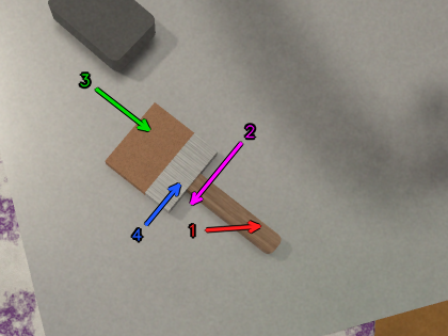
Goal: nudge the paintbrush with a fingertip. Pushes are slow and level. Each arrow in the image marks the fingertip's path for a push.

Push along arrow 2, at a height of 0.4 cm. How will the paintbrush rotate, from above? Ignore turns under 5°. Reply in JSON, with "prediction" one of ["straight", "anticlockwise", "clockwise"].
{"prediction": "clockwise"}

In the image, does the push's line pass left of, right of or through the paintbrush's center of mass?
Right of it

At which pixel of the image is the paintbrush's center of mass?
(184, 175)

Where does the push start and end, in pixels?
From (240, 143) to (192, 202)
